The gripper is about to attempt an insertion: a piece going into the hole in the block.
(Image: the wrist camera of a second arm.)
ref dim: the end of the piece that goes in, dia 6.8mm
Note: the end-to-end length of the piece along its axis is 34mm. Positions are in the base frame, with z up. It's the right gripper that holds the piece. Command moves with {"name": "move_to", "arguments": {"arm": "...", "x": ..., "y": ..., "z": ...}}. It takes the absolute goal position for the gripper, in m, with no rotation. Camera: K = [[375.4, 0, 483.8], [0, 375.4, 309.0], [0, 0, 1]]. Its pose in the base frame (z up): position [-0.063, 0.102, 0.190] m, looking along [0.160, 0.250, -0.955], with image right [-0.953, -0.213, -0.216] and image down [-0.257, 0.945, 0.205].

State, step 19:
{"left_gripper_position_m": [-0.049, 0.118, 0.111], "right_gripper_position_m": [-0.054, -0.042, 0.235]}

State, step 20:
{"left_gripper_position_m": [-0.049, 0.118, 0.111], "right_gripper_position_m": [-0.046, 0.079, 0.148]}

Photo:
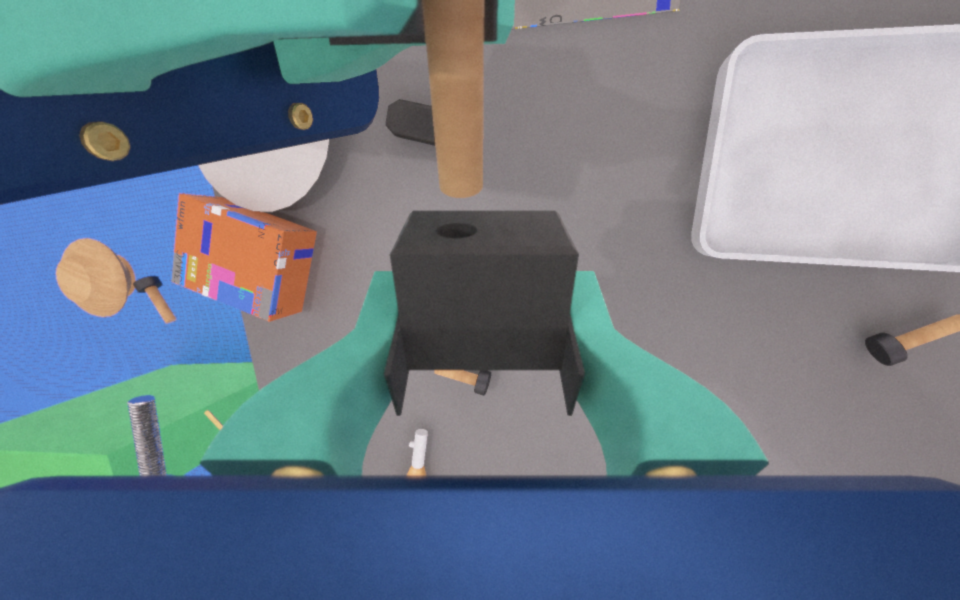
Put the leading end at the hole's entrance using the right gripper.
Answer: {"name": "move_to", "arguments": {"arm": "right", "x": -0.046, "y": 0.086, "z": 0.145}}
